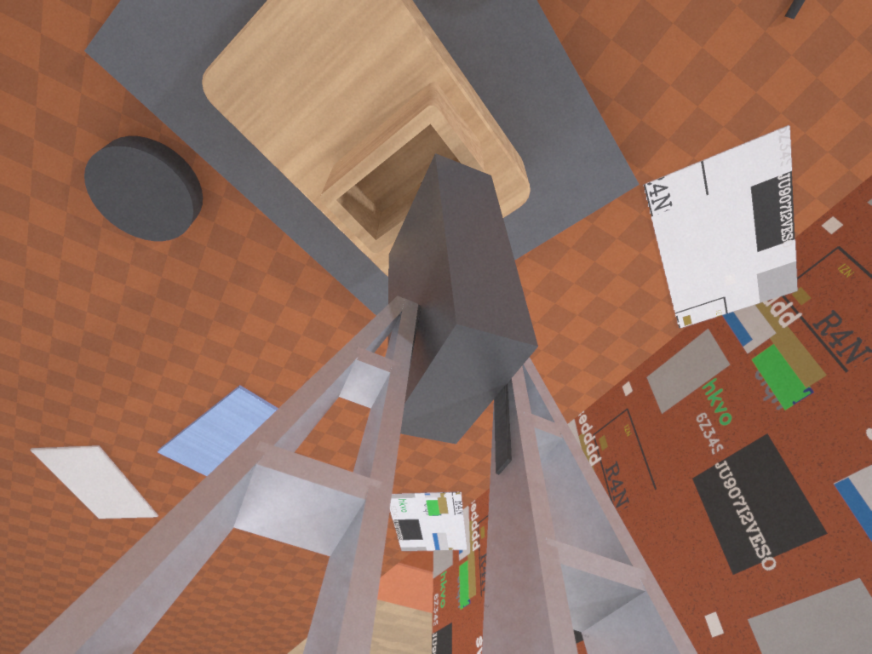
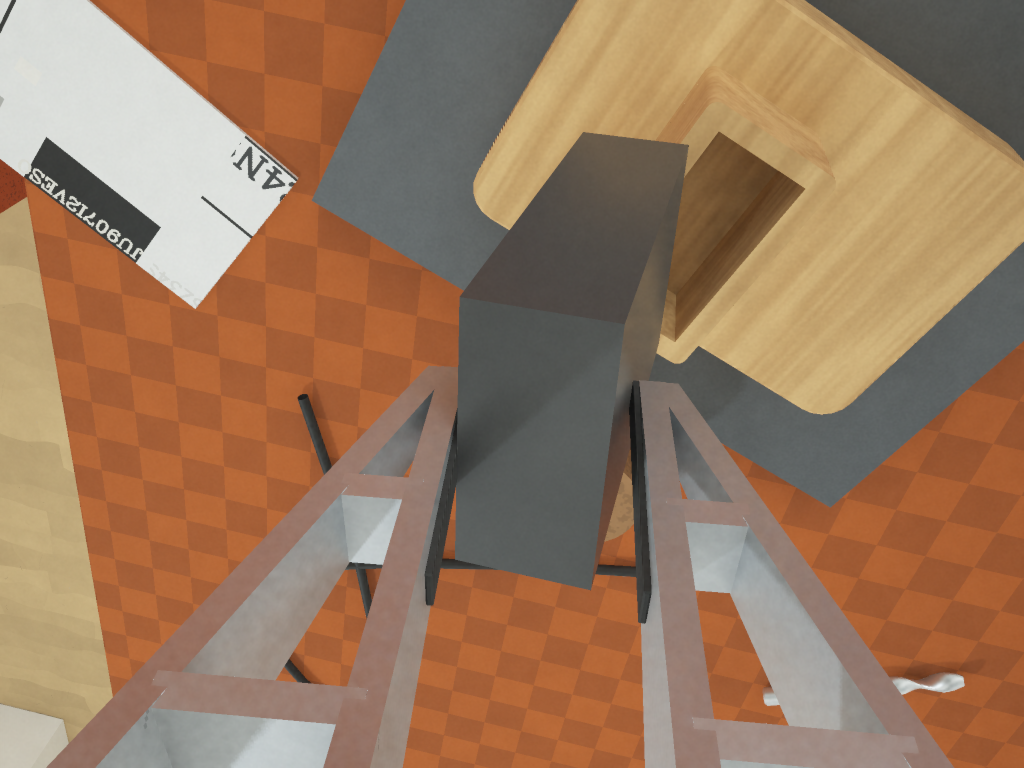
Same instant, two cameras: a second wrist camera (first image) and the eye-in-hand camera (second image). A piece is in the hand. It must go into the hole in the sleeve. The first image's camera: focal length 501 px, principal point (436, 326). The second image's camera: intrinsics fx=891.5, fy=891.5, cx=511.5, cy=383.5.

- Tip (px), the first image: (437, 217)
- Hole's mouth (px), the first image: (400, 186)
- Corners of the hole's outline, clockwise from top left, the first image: (336, 199), (430, 123), (468, 173), (375, 240)
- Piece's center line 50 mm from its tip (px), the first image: (450, 337)
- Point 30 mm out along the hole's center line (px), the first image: (392, 237)
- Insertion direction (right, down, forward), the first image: [0.02, -0.65, 0.76]
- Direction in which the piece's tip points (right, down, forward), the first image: [-0.06, -0.71, 0.70]
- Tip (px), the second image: (622, 243)
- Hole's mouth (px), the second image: (695, 244)
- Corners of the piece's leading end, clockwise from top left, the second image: (583, 131), (689, 144), (658, 343), (565, 328)
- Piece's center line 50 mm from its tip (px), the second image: (560, 385)
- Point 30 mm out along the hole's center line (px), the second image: (696, 328)
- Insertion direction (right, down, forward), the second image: [0.16, -0.55, 0.82]
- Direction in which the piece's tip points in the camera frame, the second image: [0.26, -0.50, 0.83]
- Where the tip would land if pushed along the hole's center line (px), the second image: (624, 228)
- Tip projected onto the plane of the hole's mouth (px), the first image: (437, 207)
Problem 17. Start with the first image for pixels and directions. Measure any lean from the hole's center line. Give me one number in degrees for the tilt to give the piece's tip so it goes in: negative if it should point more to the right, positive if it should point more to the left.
-5°
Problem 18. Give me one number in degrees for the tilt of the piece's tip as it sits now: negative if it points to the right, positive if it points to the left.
+5°
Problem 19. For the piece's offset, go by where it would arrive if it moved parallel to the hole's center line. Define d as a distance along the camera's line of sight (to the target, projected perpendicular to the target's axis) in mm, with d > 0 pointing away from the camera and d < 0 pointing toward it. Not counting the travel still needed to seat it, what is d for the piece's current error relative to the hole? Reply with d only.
5.5
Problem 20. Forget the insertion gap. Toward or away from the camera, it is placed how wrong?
Too far away from the camera
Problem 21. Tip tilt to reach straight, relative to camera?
4° away from the camera.
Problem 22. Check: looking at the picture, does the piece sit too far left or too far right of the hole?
Too far right
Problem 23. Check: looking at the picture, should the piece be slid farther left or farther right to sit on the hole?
Farther left
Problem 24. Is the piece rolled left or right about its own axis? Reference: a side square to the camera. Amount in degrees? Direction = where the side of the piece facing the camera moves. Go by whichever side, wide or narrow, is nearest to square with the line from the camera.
Right, 29°
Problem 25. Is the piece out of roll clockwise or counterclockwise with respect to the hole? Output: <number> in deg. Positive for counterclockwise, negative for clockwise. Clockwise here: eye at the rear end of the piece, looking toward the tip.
28
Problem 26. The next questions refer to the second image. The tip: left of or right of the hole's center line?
Left
